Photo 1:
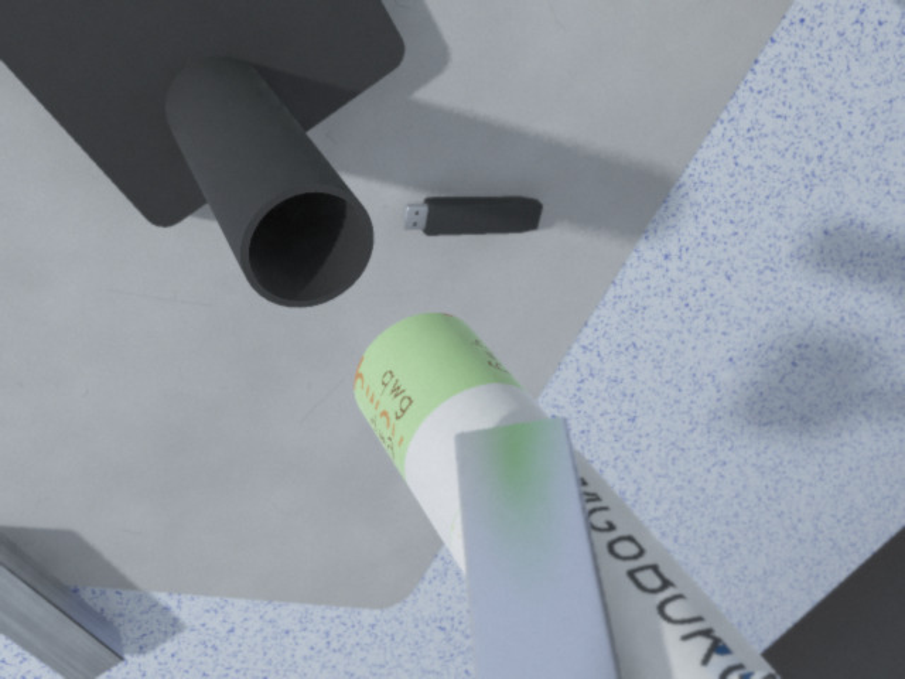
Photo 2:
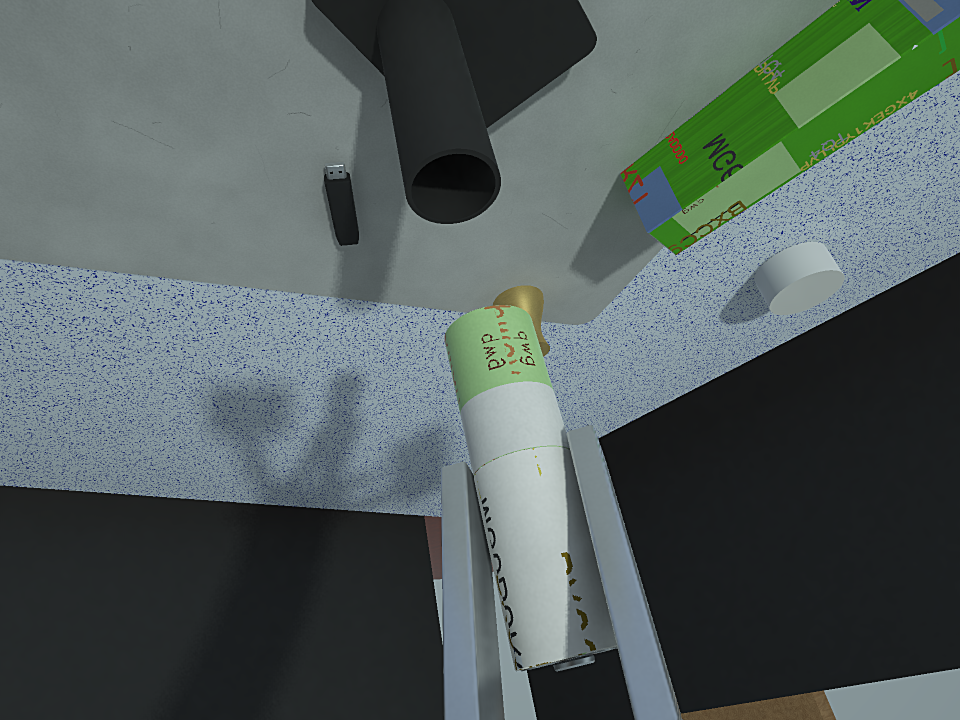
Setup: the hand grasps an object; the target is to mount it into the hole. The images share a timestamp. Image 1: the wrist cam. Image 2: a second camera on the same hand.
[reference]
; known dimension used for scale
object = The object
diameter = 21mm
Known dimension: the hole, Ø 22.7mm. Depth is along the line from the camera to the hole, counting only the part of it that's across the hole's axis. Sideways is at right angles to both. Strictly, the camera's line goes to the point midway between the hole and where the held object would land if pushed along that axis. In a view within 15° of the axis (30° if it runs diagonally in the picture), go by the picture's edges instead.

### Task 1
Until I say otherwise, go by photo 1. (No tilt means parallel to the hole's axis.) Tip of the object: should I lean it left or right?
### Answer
Right.
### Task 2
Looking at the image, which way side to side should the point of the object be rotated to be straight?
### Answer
Right
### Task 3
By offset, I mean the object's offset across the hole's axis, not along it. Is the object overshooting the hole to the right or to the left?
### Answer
right
